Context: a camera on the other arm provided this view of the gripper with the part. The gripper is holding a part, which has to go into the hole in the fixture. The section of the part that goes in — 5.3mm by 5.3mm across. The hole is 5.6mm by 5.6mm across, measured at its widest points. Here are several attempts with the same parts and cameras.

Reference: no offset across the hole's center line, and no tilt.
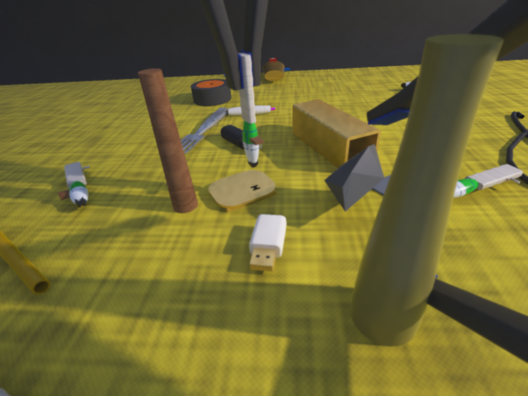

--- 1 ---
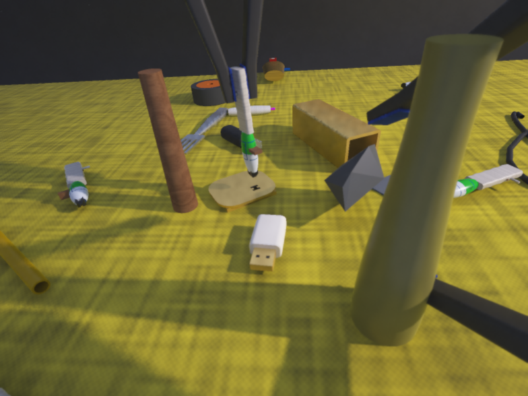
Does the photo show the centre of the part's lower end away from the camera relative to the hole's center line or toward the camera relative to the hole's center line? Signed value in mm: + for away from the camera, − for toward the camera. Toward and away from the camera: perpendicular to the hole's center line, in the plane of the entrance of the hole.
-1.6
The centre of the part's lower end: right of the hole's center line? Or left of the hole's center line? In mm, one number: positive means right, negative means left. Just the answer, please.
-0.4
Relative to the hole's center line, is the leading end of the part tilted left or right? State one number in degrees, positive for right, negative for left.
3
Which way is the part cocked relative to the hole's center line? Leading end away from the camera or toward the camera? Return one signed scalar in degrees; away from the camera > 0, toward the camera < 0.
-2
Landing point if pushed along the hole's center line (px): [254, 189]
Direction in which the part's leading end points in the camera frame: [0.11, 0.82, 0.56]
